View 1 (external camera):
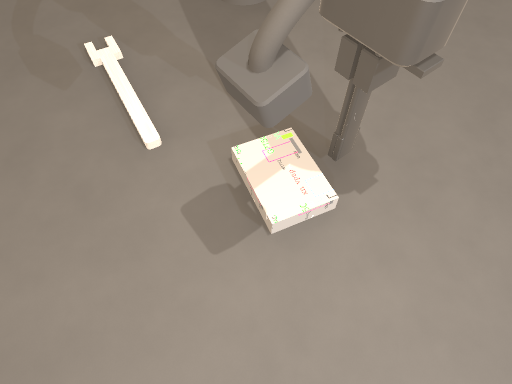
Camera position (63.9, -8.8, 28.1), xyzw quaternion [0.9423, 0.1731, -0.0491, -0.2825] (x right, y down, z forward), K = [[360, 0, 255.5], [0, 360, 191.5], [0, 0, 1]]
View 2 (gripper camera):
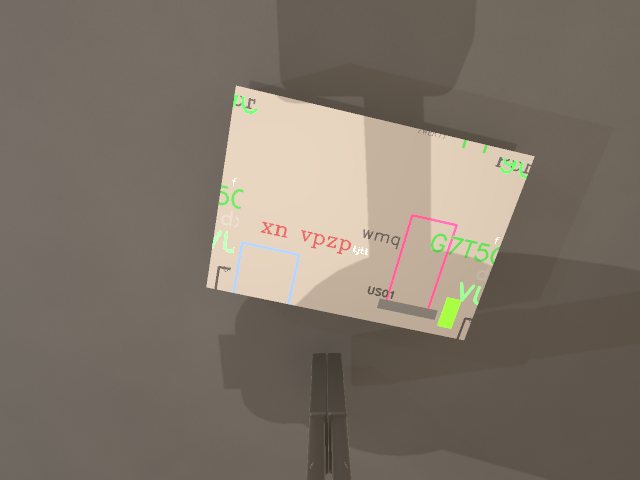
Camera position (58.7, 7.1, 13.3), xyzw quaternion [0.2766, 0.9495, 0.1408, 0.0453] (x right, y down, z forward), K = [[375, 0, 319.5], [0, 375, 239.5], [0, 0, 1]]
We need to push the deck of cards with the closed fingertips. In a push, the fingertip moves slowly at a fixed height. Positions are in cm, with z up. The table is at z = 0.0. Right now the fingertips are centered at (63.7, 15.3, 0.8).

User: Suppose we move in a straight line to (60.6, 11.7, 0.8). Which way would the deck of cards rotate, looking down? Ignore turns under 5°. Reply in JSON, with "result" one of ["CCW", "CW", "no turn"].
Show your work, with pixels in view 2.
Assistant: The push goes from (327, 379) to (347, 269).
In view 2, it goes mostly up.
The center of mass is at (358, 218).
The push's line passes through the center of mass.
Pushing up, through the center of mass, slides it with almost no turn.
Answer: {"result": "no turn"}
